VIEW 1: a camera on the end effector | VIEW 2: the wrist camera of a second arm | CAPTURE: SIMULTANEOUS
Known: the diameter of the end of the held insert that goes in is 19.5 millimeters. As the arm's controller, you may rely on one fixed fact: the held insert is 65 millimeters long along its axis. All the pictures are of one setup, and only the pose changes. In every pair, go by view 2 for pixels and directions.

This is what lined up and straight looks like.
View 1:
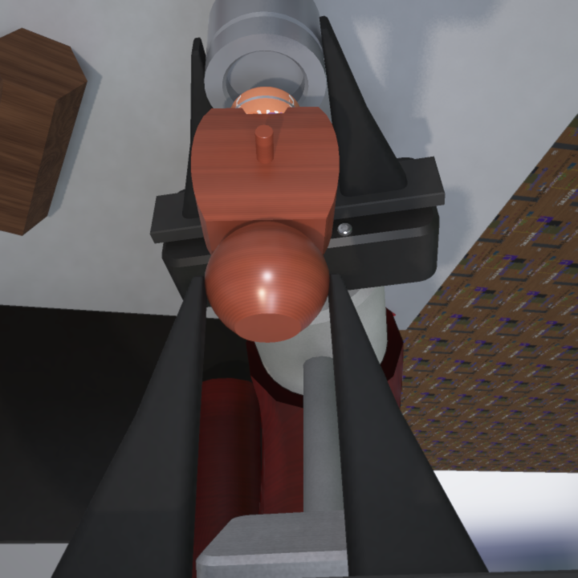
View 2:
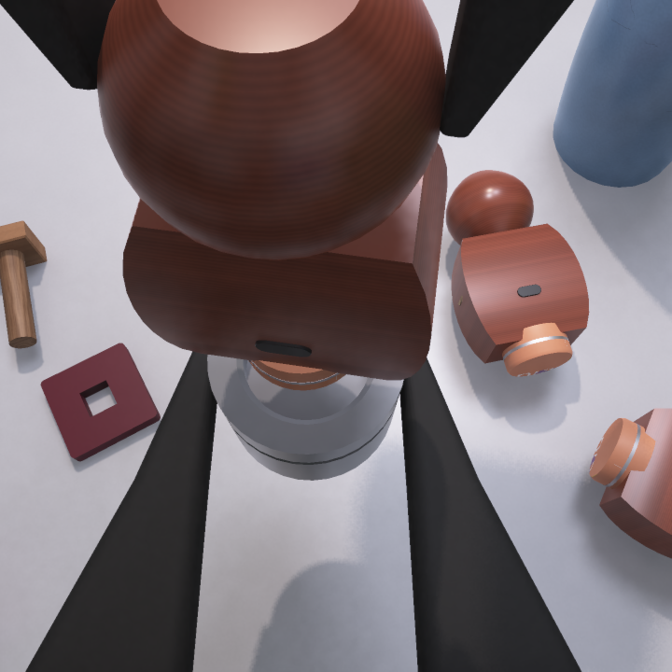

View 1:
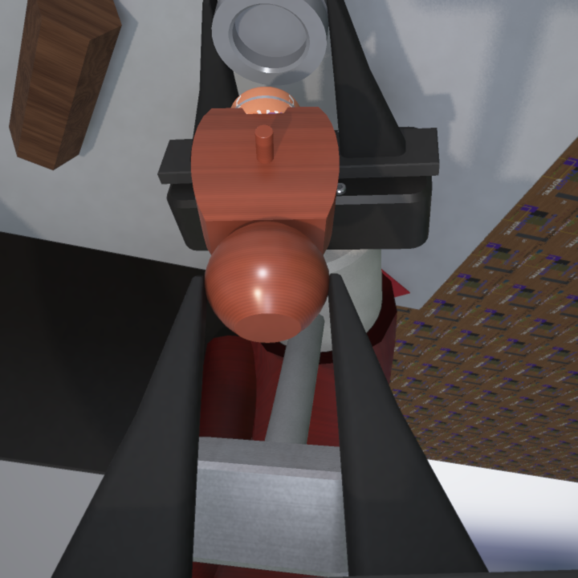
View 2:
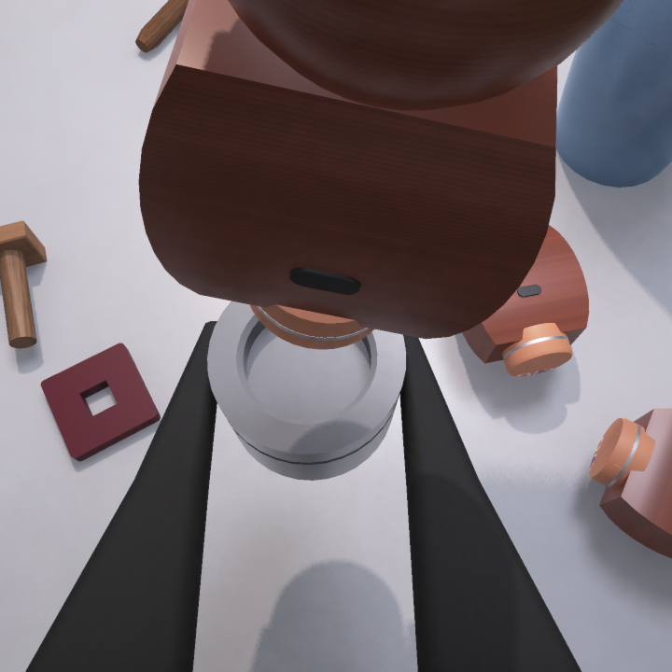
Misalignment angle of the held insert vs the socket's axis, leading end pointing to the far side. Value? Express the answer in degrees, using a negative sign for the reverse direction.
-0.5
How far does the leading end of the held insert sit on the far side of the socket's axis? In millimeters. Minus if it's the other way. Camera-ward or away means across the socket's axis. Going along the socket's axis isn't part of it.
-0.7
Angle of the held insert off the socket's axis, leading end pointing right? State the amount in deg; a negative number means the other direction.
-8.2
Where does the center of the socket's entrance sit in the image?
[306, 355]
